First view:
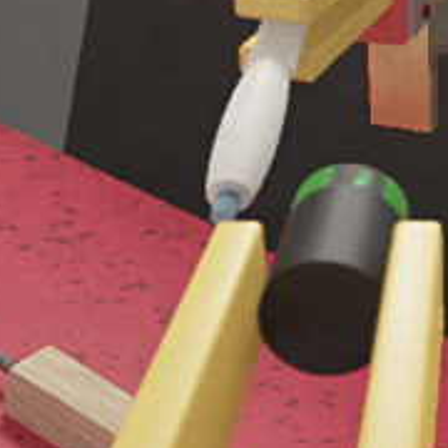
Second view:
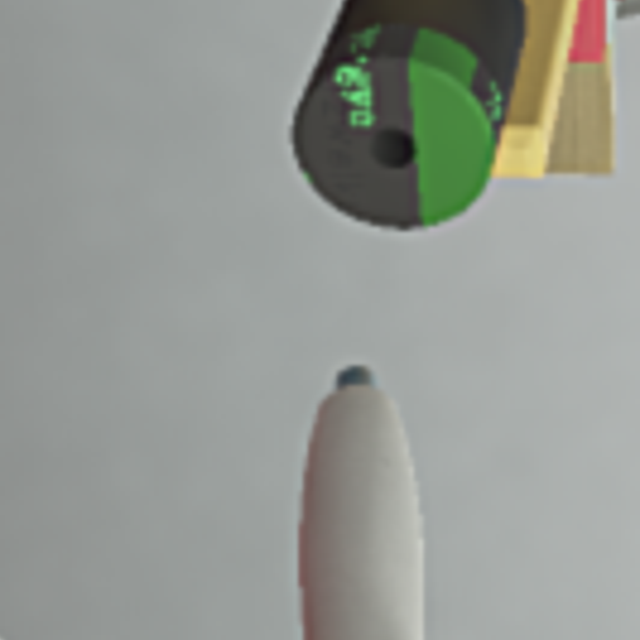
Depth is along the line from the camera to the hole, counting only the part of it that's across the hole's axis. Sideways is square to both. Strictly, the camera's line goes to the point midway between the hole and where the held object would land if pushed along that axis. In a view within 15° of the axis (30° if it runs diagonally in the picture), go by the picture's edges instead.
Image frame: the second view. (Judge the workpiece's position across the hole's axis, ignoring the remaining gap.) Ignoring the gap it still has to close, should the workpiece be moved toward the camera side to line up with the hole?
Yes
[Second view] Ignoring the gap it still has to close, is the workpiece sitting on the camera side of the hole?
No
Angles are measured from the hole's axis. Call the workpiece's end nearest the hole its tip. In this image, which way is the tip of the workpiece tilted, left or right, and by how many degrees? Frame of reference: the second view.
Left, 12 degrees
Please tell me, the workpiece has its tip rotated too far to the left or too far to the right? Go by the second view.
Too far to the left.
